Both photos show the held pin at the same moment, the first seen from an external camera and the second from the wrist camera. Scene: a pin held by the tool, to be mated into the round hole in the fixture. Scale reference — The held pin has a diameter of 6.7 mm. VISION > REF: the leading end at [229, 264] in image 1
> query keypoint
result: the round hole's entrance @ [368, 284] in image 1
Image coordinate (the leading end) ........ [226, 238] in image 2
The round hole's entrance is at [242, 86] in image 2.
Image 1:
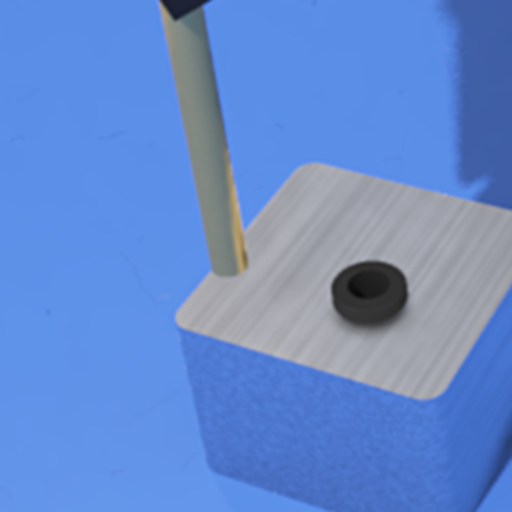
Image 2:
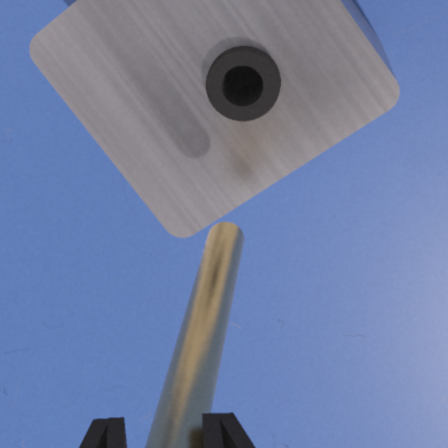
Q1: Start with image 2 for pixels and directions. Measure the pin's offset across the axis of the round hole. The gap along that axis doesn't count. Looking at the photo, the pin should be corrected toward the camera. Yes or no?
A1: Yes
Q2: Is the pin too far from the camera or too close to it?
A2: Too far from the camera, by 24.3 mm.
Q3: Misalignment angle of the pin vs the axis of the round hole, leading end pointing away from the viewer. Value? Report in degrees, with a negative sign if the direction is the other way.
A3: 0
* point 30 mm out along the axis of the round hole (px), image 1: [353, 156]
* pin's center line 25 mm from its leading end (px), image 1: [208, 151]
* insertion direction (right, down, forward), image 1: [0.07, 0.79, 0.61]
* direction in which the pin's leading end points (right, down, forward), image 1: [0.07, 0.79, 0.61]
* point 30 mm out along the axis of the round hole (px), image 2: [226, 131]
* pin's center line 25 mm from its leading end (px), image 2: [209, 304]
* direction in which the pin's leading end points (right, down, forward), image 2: [0.20, -0.35, 0.91]
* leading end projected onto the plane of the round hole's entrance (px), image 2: [233, 206]
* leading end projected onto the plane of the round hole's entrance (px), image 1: [242, 329]
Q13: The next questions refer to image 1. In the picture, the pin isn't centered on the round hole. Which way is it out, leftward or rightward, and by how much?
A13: Leftward, 23.9 mm
